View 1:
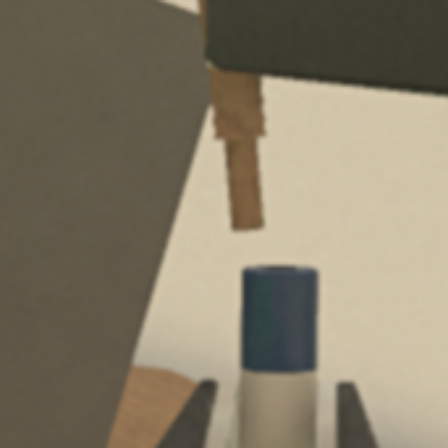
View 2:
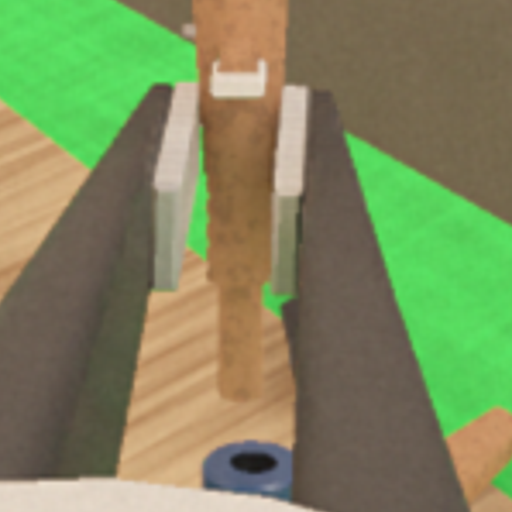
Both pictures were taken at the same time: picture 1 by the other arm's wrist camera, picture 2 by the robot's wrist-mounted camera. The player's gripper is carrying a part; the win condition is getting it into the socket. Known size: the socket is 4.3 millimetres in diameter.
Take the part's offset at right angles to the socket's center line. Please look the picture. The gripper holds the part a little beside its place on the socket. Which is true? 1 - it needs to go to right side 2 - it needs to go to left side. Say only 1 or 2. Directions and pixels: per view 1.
1
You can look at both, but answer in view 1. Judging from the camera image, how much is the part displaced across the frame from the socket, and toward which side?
3.8 mm toward the left
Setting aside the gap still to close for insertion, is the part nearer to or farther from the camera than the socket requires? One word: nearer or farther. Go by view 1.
nearer
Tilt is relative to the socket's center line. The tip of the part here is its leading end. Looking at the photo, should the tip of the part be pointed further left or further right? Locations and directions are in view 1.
It should be pointed further left.
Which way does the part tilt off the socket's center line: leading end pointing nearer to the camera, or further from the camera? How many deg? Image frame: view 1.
2° further
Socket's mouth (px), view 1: [280, 268]
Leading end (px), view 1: [247, 229]
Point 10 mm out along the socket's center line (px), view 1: [281, 182]
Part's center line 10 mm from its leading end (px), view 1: [240, 143]
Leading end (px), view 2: [241, 394]
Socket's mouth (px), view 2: [253, 462]
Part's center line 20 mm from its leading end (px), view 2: [240, 172]
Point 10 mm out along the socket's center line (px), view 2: [258, 354]
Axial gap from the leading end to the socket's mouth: 0.0046 m
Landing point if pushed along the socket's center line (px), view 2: [239, 442]
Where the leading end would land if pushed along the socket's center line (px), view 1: [247, 268]
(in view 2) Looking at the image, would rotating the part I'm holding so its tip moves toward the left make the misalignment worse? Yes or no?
No
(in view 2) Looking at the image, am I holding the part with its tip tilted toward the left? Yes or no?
No
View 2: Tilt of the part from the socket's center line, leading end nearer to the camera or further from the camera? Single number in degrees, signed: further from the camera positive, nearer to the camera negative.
-5
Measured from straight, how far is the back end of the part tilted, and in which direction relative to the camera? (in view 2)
5°, away from the camera
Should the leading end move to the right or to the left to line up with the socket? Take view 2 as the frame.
Right
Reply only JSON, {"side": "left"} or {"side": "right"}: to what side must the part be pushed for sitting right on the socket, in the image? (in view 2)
{"side": "right"}
